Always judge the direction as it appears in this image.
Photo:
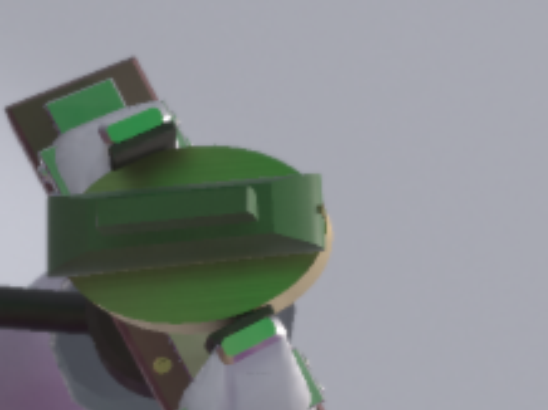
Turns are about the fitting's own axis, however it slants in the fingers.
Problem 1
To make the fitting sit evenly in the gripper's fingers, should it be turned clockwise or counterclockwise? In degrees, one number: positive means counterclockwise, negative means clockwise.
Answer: 23
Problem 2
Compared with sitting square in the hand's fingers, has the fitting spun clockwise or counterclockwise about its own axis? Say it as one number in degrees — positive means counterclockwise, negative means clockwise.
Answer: -23
